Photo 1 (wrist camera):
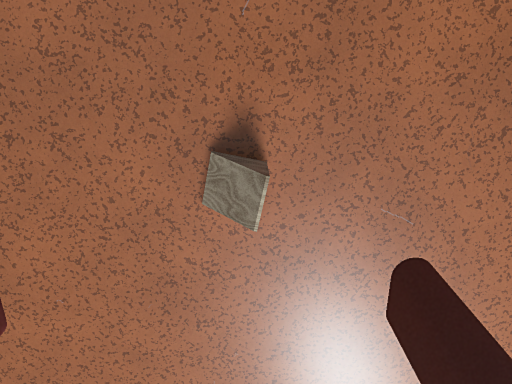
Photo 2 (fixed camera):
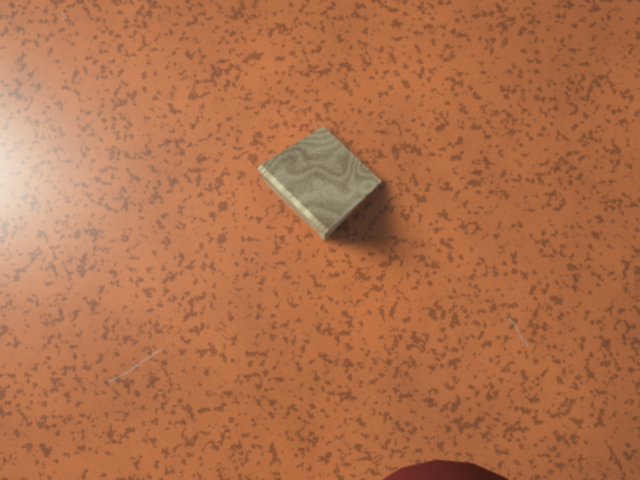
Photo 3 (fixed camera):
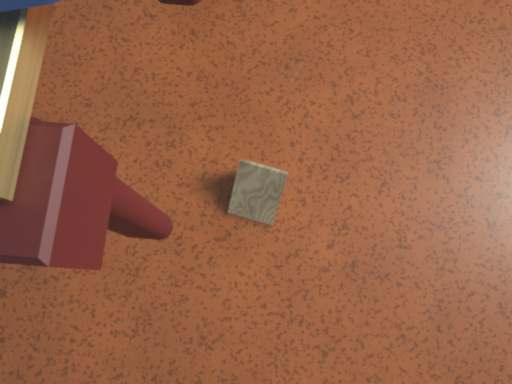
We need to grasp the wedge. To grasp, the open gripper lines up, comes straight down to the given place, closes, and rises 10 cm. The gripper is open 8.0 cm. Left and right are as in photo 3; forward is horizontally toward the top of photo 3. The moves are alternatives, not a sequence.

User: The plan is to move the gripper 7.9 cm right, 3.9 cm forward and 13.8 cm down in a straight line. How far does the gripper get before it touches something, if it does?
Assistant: All the way

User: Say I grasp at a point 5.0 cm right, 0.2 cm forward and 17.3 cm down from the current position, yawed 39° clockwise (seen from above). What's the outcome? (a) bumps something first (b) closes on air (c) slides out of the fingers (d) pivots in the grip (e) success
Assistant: a
